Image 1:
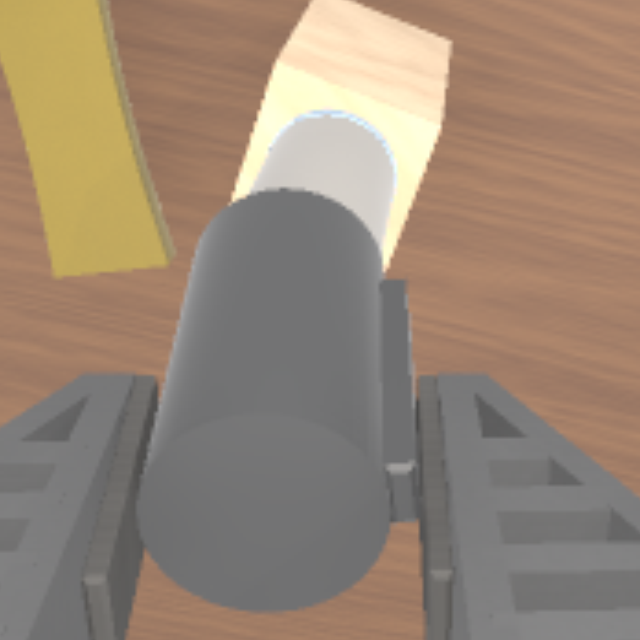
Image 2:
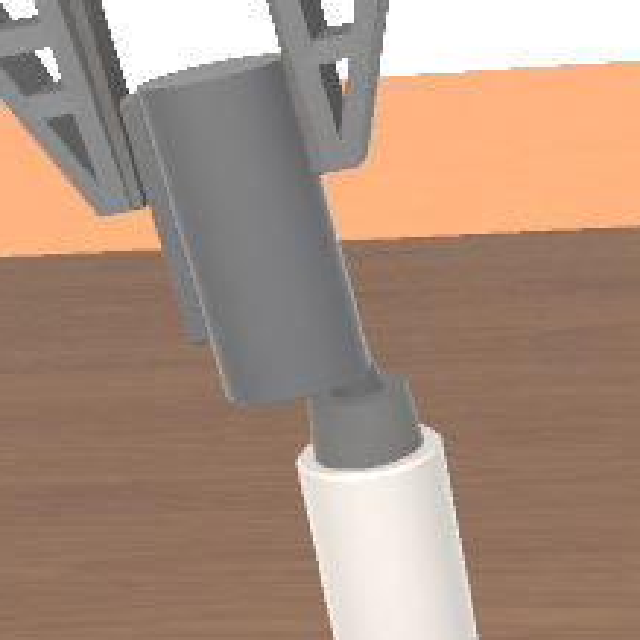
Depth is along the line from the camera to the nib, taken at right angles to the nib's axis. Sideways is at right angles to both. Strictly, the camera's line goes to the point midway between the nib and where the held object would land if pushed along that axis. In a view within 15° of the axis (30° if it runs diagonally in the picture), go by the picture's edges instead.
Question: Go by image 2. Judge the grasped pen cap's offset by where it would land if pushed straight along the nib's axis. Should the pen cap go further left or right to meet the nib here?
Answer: right
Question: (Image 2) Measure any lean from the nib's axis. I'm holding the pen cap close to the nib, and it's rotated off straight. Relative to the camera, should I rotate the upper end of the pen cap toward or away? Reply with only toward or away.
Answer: toward
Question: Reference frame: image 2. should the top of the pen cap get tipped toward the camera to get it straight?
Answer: yes
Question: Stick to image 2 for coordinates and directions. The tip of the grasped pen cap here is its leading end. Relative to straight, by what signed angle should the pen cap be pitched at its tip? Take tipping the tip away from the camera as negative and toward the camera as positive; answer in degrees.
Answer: -6°
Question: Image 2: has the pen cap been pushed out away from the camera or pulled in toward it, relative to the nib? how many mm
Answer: pulled in toward the camera, 14.4 mm
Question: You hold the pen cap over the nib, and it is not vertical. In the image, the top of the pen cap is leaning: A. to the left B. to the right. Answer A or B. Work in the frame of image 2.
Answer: A
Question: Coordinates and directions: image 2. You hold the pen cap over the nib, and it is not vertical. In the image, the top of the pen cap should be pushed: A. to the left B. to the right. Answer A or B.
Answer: B
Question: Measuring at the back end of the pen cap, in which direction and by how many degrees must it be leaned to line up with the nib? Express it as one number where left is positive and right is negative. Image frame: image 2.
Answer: -4°
